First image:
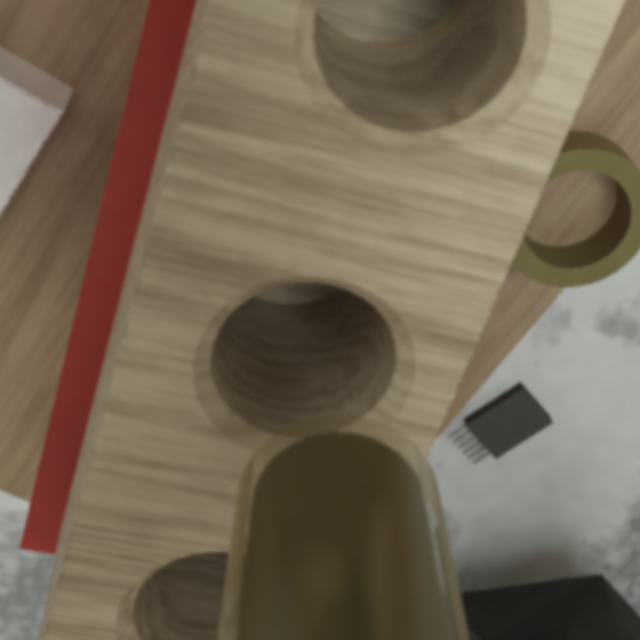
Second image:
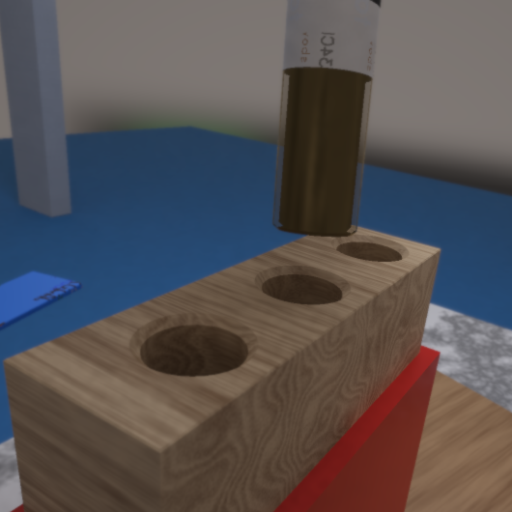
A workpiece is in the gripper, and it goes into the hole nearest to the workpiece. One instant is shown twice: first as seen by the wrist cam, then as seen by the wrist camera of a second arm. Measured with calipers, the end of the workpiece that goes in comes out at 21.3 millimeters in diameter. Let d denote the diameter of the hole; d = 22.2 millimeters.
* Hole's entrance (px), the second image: (302, 283)
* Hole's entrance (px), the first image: (305, 372)
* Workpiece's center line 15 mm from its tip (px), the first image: (340, 589)
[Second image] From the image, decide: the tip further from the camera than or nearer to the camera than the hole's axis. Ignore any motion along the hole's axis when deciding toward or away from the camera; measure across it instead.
Nearer
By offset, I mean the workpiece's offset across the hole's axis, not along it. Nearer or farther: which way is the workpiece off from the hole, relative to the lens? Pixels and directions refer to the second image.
Nearer
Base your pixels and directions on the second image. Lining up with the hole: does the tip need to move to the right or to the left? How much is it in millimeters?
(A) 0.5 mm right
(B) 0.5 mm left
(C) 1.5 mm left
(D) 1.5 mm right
C
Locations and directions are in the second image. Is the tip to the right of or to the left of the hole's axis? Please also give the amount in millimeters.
Right, 1.5 mm
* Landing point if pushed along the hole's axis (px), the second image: (307, 291)
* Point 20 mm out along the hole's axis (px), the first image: (315, 488)
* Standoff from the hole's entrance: 16.7 mm
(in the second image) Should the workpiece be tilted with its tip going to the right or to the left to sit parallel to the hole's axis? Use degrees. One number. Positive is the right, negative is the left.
-1
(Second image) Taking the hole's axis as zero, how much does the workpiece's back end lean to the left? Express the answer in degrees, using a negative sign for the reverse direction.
1
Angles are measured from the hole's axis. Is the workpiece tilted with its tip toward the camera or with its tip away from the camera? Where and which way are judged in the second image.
It's tilted 11° with its tip toward the camera.
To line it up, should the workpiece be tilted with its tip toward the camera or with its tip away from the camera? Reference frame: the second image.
Tilt it 11° with its tip away from the camera.
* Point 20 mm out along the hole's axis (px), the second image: (310, 212)
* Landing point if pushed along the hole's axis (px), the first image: (326, 403)
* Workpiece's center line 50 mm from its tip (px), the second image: (332, 15)
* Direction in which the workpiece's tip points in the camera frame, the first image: [-0.02, -0.29, 0.96]
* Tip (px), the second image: (314, 231)
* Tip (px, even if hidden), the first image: (338, 500)
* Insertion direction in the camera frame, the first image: [-0.08, -0.45, 0.89]
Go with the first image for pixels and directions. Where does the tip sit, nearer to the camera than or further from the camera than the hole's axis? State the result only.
Further
